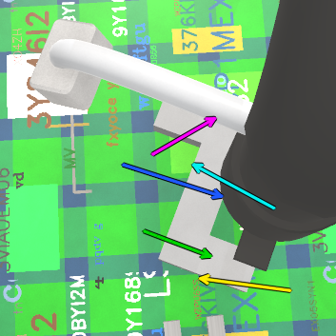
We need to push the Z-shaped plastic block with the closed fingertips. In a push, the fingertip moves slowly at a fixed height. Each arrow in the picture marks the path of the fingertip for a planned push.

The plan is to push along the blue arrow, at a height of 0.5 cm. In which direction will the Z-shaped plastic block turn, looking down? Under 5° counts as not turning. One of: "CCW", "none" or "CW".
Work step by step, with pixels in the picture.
The push goes from (123, 164) to (221, 196).
In the picture, it goes mostly right.
The center of mass is at (204, 190).
The push's line passes through the center of mass.
Pushing right, through the center of mass, slides it with almost no turn.
Answer: none
